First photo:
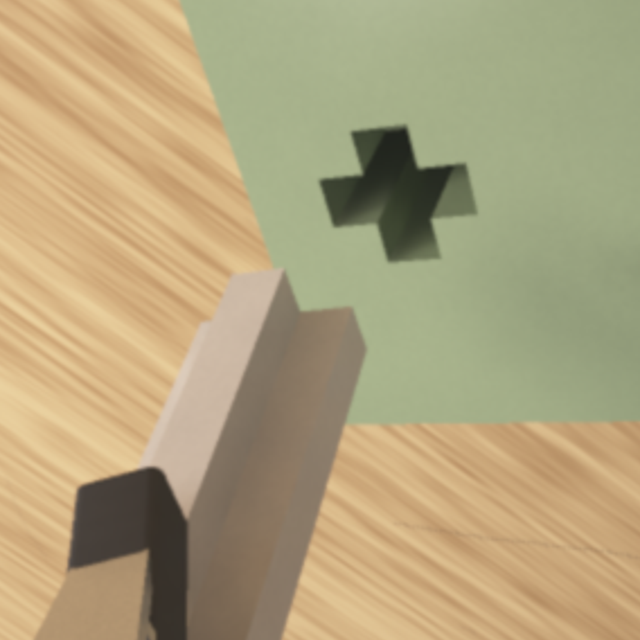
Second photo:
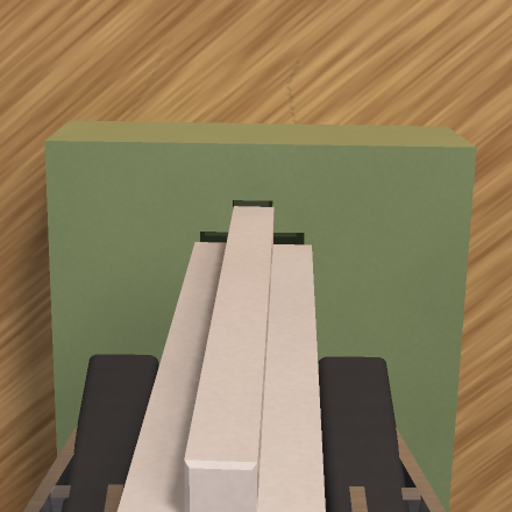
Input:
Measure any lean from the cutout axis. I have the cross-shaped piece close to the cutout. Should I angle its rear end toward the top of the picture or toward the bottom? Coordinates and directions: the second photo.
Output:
Top

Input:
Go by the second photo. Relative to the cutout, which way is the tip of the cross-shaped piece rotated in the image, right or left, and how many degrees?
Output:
Right, 3 degrees

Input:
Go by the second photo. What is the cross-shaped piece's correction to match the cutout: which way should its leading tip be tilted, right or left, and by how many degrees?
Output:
Left, 3 degrees

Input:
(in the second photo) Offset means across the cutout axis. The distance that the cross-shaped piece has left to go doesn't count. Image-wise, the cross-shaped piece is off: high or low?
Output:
High

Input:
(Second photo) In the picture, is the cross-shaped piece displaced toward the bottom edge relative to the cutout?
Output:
No
